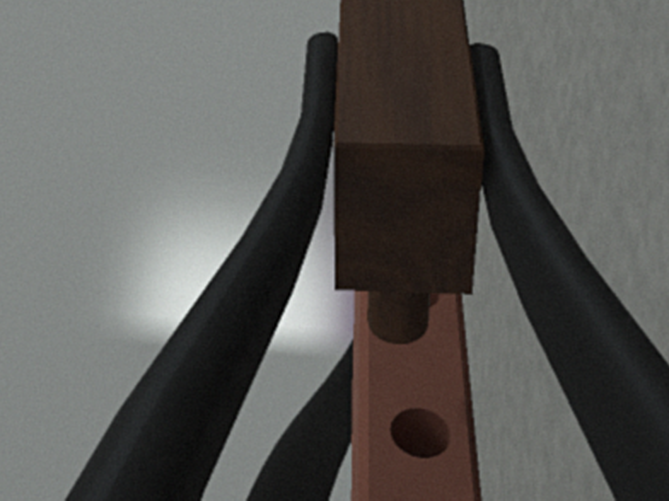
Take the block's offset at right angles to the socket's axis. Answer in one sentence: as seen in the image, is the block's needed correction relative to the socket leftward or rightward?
Its needed correction is rightward.

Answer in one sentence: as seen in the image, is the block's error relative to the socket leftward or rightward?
Its error is leftward.

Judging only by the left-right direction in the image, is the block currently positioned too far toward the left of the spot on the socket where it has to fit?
Yes

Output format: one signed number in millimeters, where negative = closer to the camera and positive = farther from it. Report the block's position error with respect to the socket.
-3.0

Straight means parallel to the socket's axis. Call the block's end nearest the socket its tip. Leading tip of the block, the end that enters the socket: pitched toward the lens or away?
Away

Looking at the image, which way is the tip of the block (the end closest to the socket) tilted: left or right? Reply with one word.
right
